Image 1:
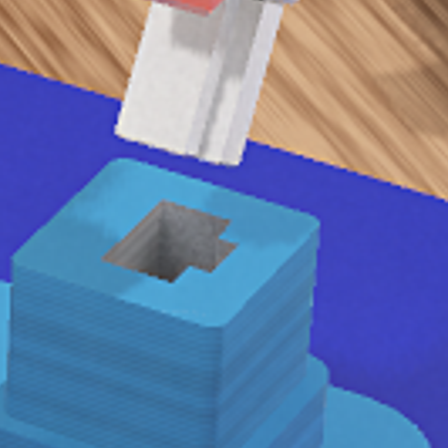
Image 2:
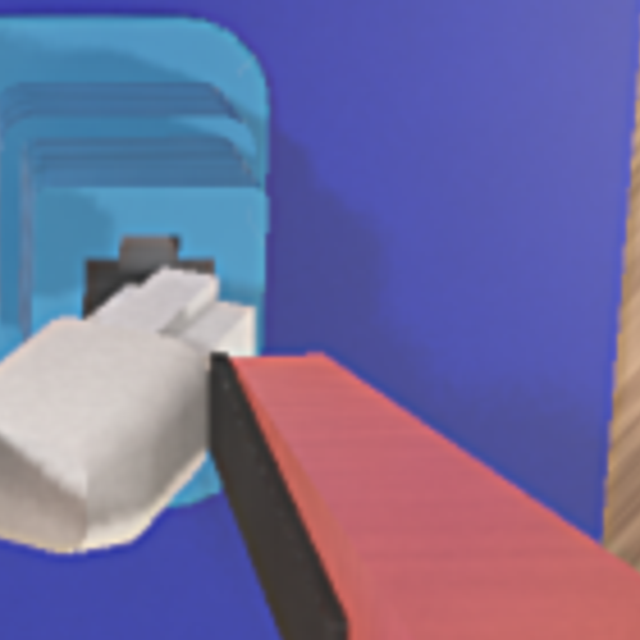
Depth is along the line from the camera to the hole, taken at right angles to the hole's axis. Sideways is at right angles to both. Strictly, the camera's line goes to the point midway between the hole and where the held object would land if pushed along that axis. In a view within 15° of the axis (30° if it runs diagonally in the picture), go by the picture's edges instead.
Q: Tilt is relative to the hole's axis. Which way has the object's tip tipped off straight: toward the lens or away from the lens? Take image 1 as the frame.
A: Toward the lens, by 28.1°.
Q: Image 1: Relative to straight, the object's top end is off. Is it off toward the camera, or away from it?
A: away
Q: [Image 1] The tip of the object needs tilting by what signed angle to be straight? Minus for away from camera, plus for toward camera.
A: -28.1°
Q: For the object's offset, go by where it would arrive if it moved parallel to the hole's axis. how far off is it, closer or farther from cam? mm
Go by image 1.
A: closer, 2.3 mm
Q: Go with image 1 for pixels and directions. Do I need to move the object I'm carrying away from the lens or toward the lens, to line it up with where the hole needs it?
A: I need to move it away from the lens.
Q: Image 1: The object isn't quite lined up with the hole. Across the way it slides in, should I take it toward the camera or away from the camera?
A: away
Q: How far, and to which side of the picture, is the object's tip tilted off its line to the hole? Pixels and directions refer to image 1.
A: 12.0° to the left
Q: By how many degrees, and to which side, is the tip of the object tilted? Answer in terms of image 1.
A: 12.0° to the left
